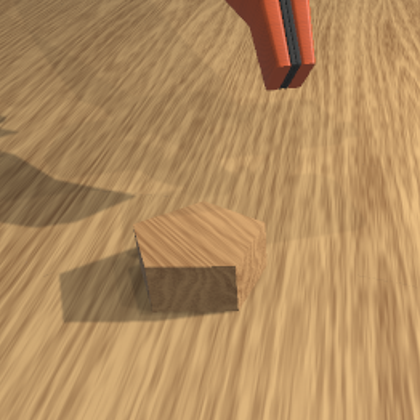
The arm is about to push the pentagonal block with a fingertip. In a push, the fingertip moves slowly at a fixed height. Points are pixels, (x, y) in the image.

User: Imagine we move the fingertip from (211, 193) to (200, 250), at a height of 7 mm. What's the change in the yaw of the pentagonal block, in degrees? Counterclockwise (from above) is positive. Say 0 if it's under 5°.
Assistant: 0
